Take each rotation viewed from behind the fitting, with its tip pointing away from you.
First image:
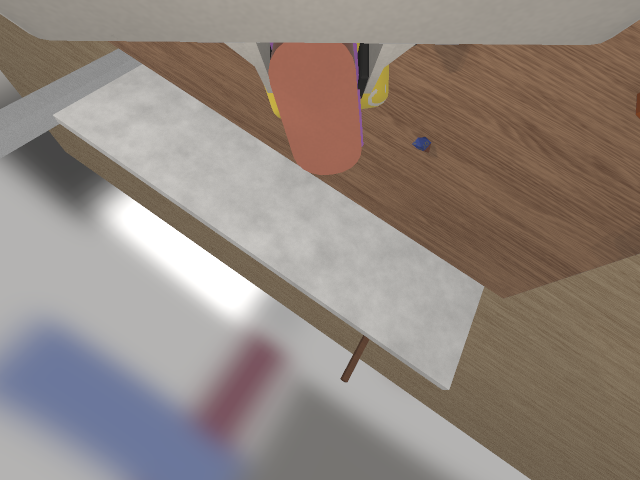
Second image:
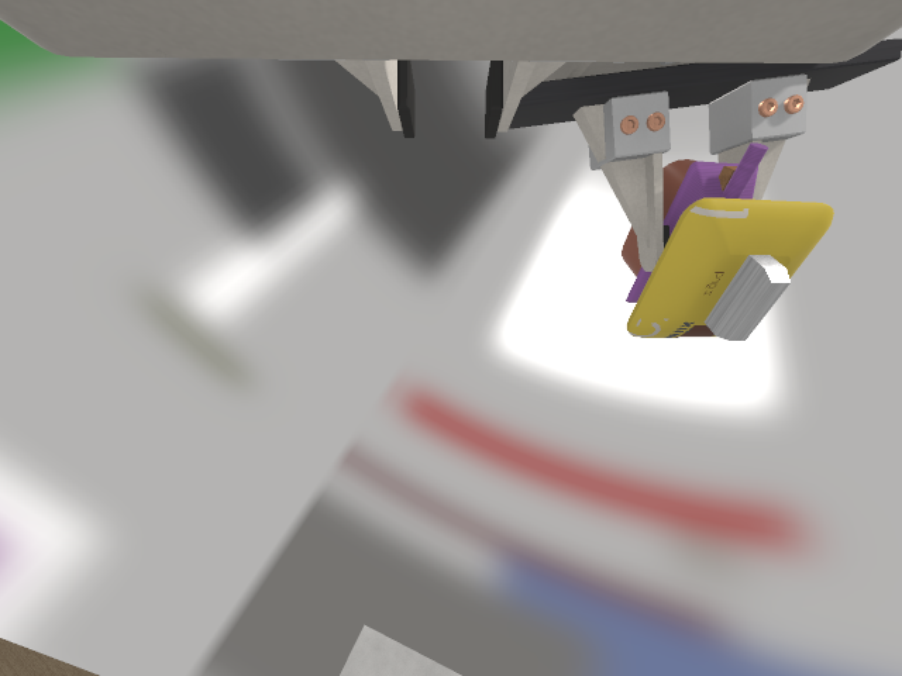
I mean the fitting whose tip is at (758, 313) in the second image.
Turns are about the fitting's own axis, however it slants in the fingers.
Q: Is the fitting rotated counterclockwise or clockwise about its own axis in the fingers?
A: counterclockwise
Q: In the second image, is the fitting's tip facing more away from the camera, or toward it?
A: toward
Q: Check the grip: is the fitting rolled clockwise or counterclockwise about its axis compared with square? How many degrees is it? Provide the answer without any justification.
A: 10° counterclockwise
